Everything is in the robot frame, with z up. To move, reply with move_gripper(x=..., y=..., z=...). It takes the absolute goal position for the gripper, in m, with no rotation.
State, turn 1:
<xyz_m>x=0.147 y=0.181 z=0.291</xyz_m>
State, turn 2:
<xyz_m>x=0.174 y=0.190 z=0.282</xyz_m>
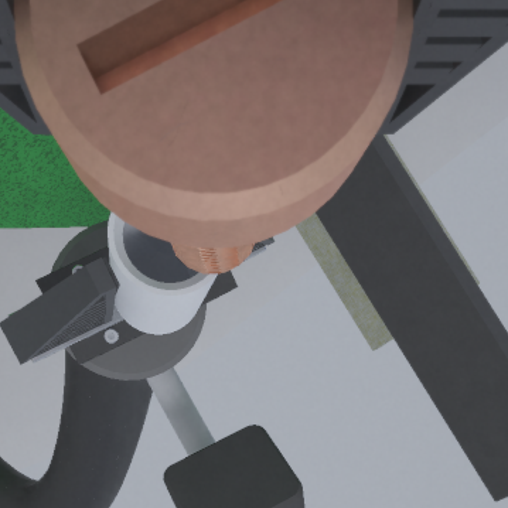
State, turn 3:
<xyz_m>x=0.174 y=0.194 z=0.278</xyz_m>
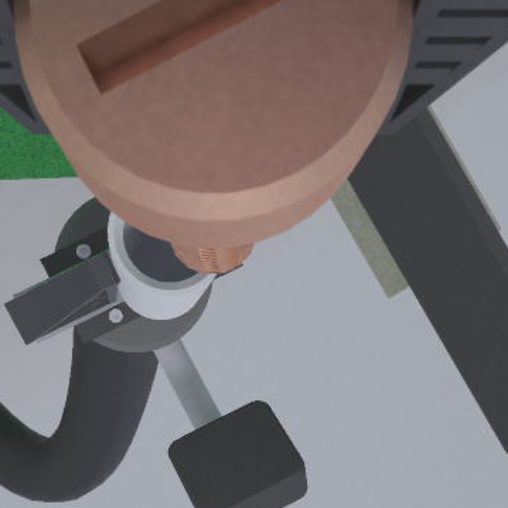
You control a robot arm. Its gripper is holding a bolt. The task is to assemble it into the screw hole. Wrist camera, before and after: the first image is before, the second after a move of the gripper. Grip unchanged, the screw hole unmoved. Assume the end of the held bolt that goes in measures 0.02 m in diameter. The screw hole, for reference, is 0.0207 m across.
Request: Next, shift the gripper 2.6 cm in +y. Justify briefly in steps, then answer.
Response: Now at x=0.174 y=0.194 z=0.278
Move by x=0.000 y=0.026 z=0.000
x: 0.174 + 0.000 = 0.174
y: 0.194 + 0.026 = 0.220
z: 0.278 + 0.000 = 0.278
=> move_gripper(x=0.174, y=0.220, z=0.278)
